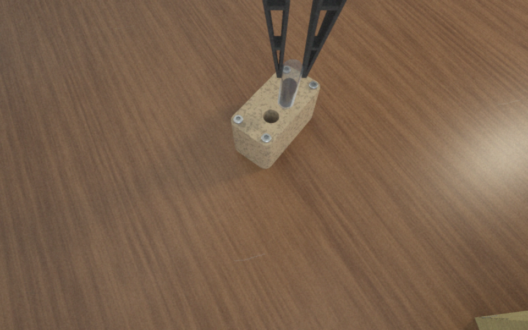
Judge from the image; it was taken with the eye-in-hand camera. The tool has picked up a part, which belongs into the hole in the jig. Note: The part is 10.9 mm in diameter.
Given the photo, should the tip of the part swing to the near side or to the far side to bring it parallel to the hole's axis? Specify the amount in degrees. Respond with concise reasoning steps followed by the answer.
Tip at (285, 101)
30 mm back along its center line: (289, 82)
If it were straight, that would be at (289, 69)
The difference has a component of 11.3 px to the near side
At about 1.32 px/mm, that's 11.3 / 1.32 = 8.6 mm
Its upper end leans asin(8.6 / 30) = 17° that way, so its tip points to the far side
=> 17 deg to the near side
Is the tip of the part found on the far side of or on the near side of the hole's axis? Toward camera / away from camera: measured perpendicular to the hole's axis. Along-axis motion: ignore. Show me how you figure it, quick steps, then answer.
Tip at (285, 101), hole at (271, 116)
Gap along the axis ≈ 12.8 mm
Pushed straight in, it lands at (284, 113)
Its miss has a component of 4.4 px to the far side
Scale that way ≈ 1.15 px/mm
Offset = 4.4 / 1.15 = 3.8 mm
=> Far side
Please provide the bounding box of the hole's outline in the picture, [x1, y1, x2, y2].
[262, 109, 279, 123]
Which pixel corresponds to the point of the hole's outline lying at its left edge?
(262, 115)
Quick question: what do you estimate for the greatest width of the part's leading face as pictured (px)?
15
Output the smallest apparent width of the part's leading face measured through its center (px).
14
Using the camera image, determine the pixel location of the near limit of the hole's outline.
(270, 123)
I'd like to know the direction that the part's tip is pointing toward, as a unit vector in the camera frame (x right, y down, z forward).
[0.01, 0.15, 0.99]
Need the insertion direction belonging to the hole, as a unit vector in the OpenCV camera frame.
[0.00, 0.43, 0.90]
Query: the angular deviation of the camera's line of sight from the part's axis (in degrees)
22
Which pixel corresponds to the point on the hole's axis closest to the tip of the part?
(271, 105)
